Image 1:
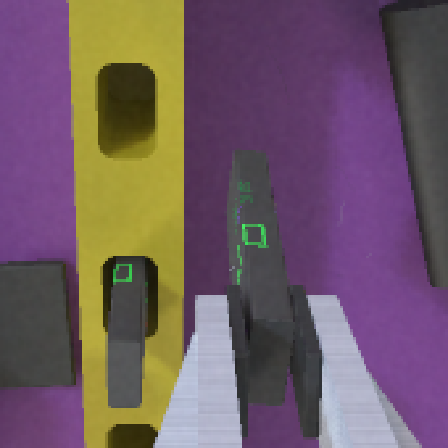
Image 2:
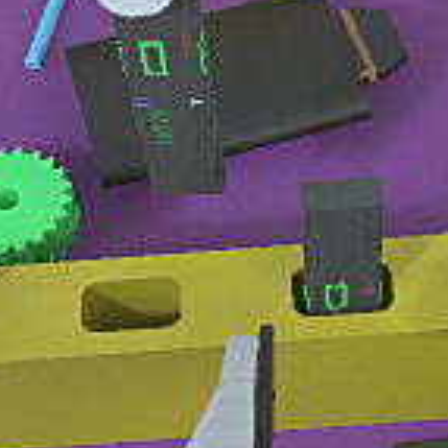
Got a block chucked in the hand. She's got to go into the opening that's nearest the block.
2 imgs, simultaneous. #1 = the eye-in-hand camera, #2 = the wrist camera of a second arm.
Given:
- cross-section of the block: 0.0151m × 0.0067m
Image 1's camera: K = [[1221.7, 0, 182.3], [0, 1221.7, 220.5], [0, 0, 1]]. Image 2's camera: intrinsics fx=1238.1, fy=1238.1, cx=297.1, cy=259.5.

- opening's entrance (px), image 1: (126, 112)
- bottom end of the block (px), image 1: (245, 184)
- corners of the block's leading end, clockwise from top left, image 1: (233, 148), (266, 151), (257, 219), (225, 216)
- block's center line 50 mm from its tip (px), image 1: (259, 298)
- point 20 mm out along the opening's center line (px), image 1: (122, 146)
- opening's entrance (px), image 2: (131, 304)
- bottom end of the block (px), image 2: (189, 182)
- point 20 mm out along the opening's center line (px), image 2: (115, 249)
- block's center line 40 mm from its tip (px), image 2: (164, 49)
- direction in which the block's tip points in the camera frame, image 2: [0.04, 0.56, 0.83]
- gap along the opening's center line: 0.77 cm
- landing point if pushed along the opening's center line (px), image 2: (193, 203)
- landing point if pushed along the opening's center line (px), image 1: (244, 170)
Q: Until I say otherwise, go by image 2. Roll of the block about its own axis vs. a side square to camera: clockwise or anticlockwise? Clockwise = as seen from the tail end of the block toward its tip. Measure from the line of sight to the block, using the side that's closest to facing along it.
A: clockwise
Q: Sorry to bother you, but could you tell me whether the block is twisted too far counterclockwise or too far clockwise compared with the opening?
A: Clockwise
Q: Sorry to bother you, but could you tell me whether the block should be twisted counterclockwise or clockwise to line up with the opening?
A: Counterclockwise
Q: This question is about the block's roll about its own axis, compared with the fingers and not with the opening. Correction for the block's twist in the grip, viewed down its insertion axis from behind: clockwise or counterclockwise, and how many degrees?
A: Counterclockwise 5.8°
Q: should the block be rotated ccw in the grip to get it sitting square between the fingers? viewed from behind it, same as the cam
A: yes
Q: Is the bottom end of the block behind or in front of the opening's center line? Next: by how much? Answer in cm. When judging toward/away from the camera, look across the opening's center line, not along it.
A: behind, 2.16 cm
